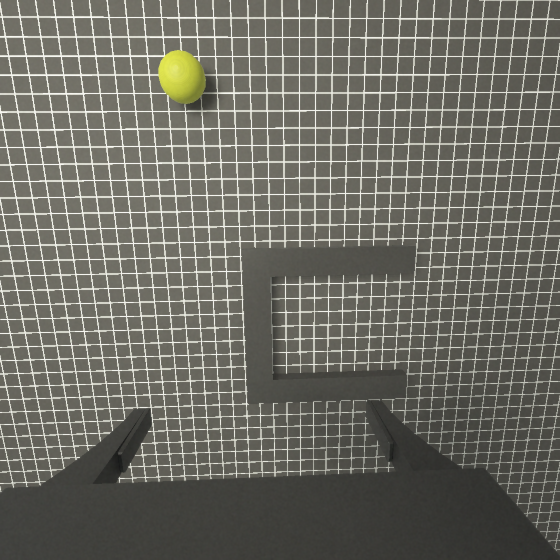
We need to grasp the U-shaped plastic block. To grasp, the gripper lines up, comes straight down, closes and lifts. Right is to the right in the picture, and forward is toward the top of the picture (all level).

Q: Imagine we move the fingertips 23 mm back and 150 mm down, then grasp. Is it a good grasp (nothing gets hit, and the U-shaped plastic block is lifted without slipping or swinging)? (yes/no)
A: yes

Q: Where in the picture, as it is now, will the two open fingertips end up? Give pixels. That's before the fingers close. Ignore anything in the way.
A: (211, 338) and (316, 335)
